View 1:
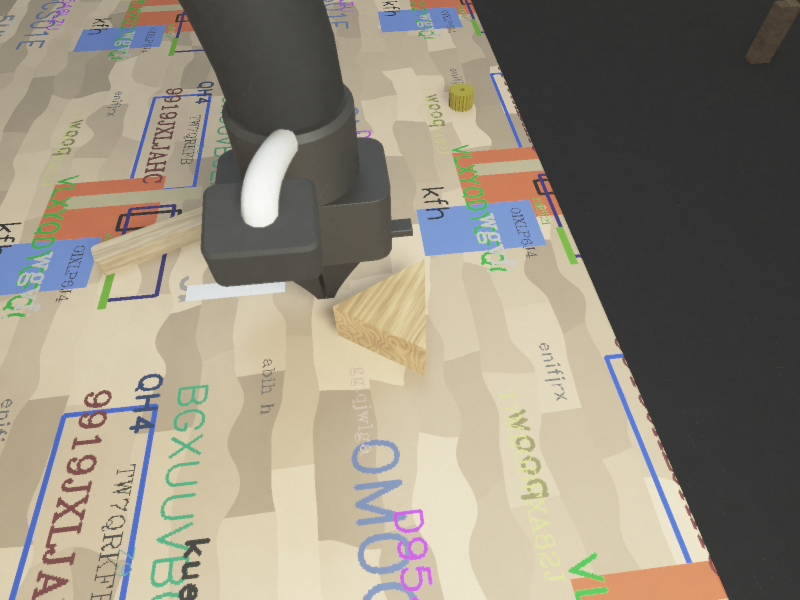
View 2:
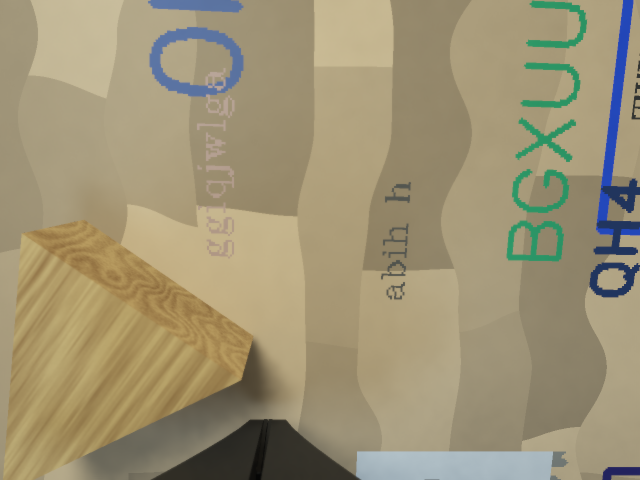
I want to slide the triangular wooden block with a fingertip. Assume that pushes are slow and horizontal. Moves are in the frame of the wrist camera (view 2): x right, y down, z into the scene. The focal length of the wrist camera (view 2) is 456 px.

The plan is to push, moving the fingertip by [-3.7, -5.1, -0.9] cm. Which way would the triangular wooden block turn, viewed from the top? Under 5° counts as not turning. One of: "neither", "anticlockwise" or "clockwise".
anticlockwise
